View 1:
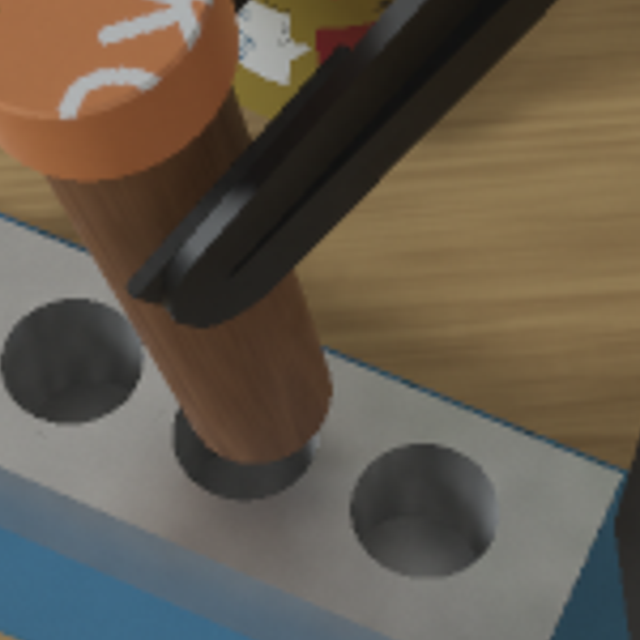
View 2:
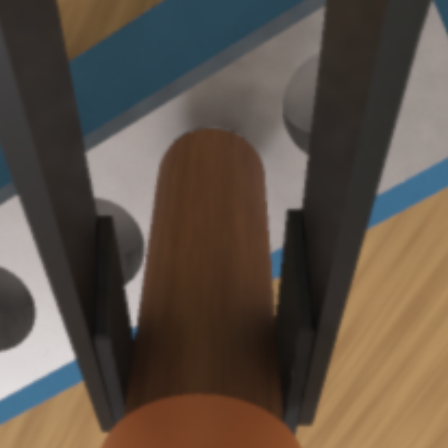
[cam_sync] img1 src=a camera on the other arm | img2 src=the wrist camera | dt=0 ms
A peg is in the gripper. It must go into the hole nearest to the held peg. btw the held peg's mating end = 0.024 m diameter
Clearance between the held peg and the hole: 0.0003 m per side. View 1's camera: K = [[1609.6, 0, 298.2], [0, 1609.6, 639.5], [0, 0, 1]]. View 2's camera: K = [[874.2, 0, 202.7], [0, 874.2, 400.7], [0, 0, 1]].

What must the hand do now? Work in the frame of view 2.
Tilt the peg's tail end 11 degrees toward the top of the picture, pivoting on its leading end. Shift the peg 3.2 mm toward the bottom of the picture. Then push it straight in.
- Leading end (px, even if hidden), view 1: (260, 398)
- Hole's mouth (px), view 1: (245, 434)
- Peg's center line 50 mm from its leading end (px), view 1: (194, 253)
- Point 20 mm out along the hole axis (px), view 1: (241, 374)
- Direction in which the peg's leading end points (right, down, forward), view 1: [0.15, 0.24, 0.96]
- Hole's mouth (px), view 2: (210, 179)
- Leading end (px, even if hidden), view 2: (211, 176)
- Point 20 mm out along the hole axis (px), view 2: (209, 204)
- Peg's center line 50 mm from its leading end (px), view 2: (207, 300)
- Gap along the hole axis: 9.6 mm
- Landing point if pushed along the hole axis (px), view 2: (212, 166)
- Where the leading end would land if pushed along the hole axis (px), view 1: (262, 425)
